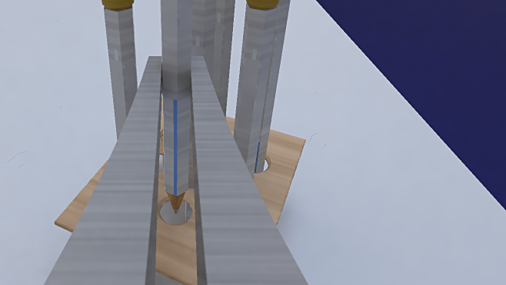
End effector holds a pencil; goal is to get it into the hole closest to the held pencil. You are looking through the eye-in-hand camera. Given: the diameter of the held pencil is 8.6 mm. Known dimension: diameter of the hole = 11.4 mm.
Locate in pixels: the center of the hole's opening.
(176, 209)

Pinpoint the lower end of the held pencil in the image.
(176, 213)

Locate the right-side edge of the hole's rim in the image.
(192, 209)

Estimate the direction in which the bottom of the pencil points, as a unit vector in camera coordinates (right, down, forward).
[0.00, 0.84, 0.55]

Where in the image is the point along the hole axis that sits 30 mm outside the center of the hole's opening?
(176, 145)

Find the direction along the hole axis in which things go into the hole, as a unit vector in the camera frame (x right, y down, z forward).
[0.00, 0.84, 0.55]

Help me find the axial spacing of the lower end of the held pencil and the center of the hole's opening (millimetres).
1.3

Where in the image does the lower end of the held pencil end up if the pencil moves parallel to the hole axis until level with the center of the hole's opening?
(176, 215)

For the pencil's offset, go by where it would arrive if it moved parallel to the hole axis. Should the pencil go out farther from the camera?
Yes

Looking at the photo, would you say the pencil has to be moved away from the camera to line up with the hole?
Yes

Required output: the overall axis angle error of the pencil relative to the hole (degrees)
0
